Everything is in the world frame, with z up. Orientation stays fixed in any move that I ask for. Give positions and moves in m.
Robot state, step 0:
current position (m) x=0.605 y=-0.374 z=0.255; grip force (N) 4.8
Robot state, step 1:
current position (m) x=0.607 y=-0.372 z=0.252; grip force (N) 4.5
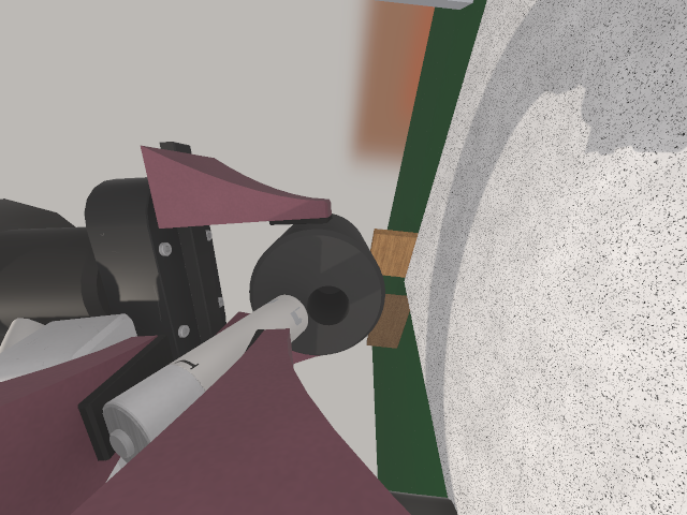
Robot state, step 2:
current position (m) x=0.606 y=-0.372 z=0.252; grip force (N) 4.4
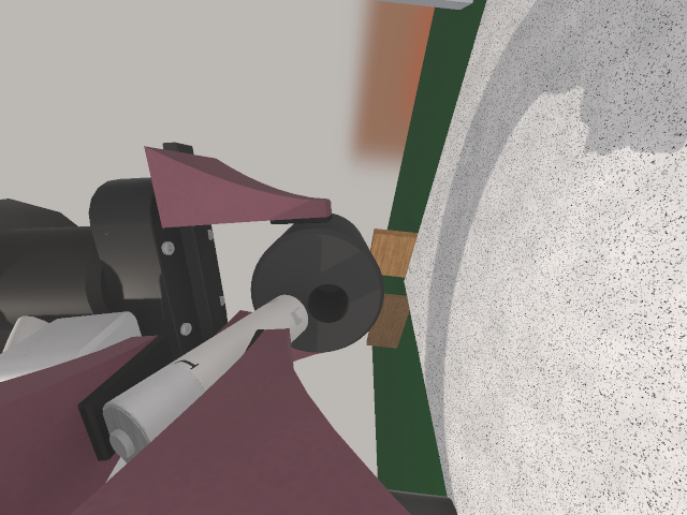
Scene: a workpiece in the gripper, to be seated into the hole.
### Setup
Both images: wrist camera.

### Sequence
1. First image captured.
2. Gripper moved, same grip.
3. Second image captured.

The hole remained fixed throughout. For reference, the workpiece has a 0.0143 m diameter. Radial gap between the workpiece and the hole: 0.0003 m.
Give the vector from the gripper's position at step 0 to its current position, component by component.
x=0.001 y=0.002 z=-0.003
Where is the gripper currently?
x=0.606 y=-0.372 z=0.252
